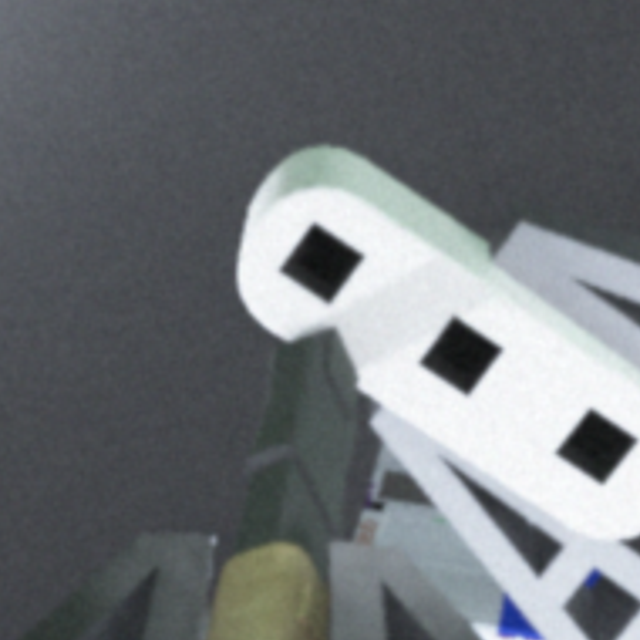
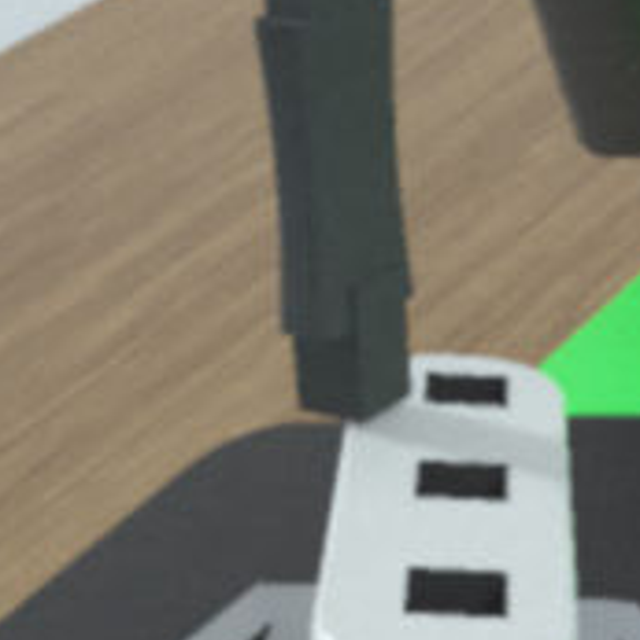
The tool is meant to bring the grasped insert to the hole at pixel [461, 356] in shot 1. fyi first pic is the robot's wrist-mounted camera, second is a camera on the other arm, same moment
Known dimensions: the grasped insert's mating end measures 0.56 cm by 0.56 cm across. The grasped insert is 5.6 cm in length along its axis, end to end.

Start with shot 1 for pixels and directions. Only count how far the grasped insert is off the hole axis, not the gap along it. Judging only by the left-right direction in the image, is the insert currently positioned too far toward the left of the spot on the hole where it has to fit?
Yes
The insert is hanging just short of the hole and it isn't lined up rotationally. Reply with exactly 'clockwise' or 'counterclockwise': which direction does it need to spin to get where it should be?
counterclockwise
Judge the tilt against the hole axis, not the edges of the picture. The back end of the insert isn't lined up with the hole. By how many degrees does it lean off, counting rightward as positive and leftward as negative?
-4°
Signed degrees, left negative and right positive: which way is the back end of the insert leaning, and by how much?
-4°
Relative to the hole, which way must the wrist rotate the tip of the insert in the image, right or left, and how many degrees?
Left, 4 degrees
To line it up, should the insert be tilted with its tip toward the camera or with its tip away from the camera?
Tilt it 5° with its tip away from the camera.
